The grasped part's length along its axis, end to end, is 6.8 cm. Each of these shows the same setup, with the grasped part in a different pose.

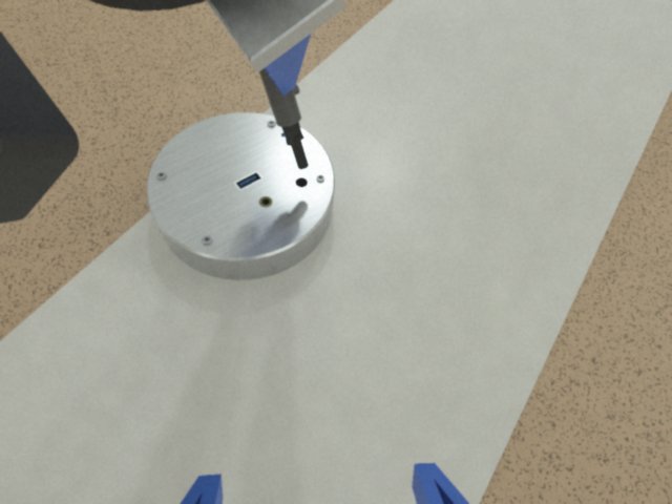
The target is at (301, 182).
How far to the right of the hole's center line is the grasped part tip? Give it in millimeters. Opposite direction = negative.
0.9
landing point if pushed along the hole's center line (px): (303, 185)

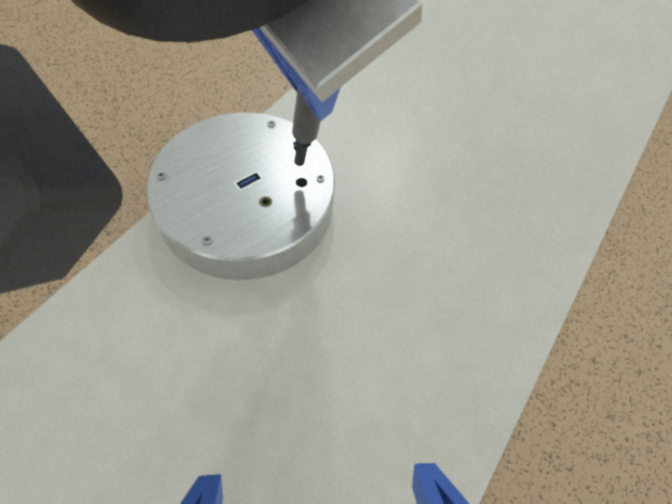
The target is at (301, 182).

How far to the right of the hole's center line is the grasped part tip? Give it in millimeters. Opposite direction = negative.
-1.1
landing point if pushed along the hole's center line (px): (299, 177)

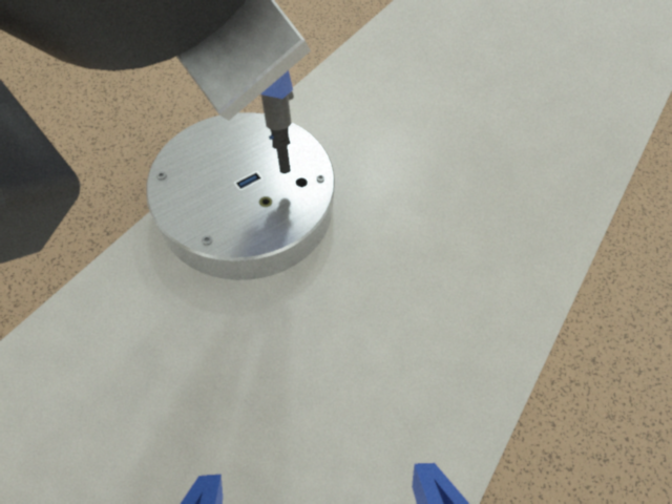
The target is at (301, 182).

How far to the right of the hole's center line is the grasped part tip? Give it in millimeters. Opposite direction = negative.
-8.0
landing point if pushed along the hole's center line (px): (286, 186)

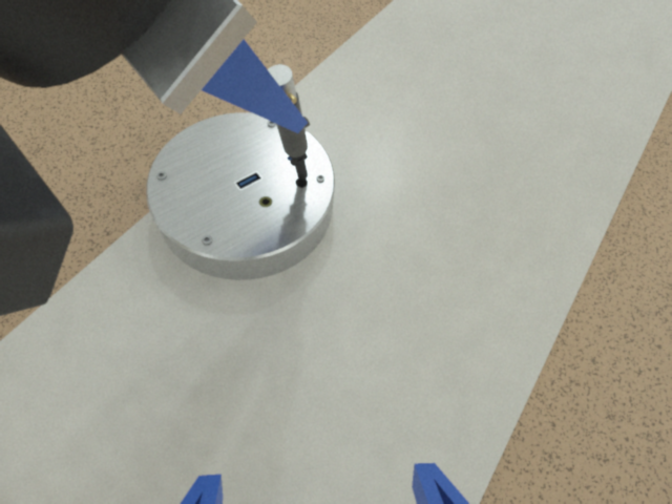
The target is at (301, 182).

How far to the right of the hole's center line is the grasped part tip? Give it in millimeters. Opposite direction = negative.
0.6
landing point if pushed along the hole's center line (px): (302, 179)

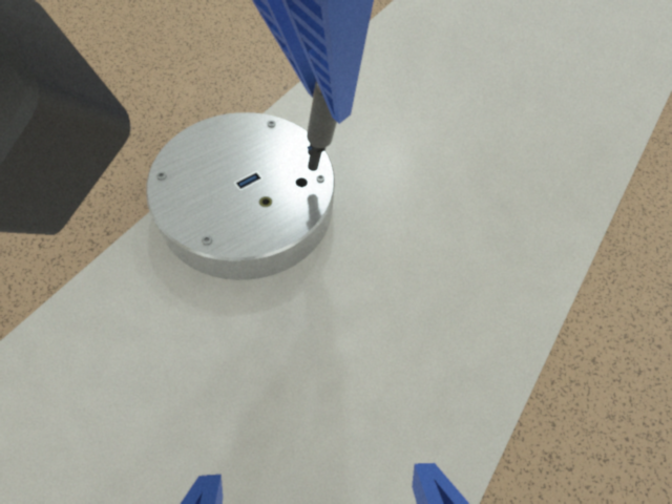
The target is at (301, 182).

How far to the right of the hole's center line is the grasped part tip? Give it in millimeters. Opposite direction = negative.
5.6
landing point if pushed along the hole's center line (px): (312, 181)

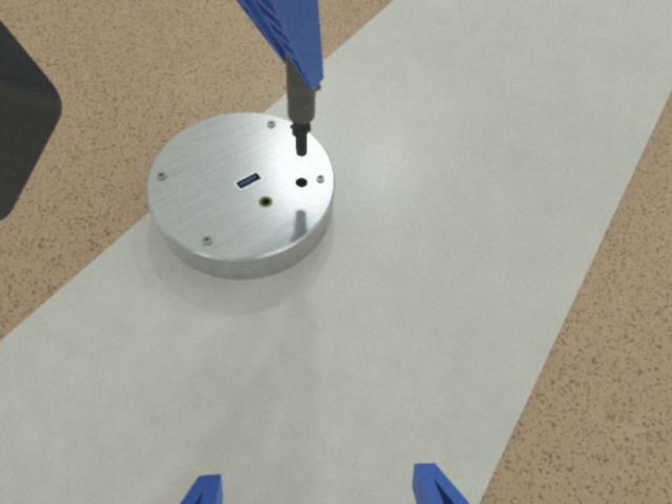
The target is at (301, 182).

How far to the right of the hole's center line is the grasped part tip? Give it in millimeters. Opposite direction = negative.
0.0
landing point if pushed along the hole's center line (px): (301, 182)

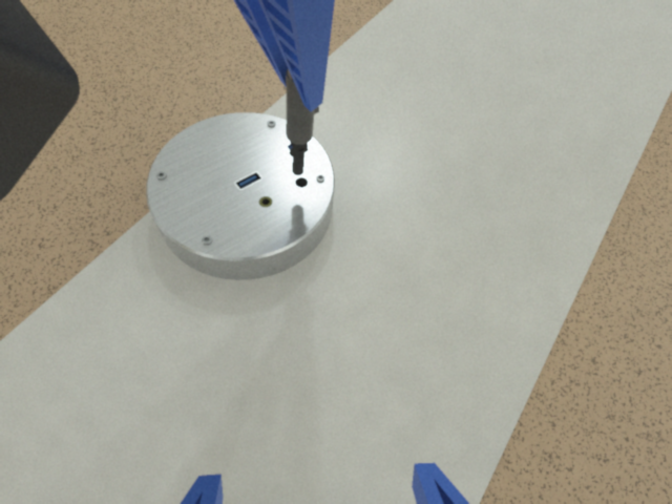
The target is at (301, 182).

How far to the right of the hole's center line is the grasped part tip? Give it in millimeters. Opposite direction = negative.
-1.8
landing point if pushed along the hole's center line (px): (298, 189)

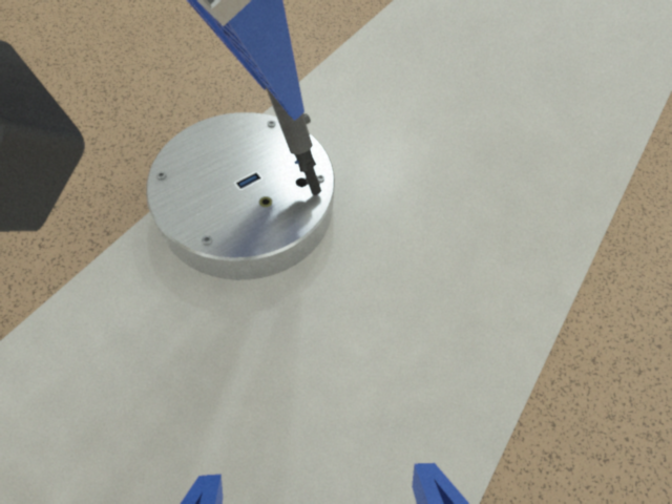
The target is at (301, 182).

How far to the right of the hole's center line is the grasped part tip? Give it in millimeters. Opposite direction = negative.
7.9
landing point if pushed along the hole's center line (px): (316, 195)
